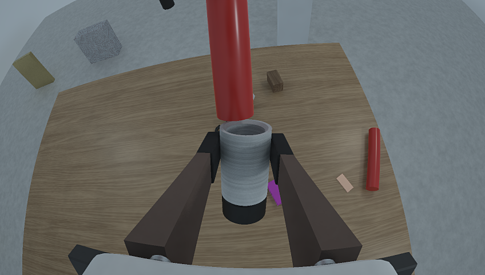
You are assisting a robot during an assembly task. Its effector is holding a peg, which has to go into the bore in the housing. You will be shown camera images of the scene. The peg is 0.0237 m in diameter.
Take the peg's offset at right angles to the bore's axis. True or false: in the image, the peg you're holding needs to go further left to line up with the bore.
False
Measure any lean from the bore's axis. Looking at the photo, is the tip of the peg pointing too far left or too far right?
It's pointing too far right.
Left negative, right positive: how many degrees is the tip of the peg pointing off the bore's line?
4°
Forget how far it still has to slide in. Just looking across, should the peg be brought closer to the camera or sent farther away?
closer
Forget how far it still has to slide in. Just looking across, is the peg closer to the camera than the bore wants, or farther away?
farther away
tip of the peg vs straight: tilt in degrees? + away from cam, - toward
+4°
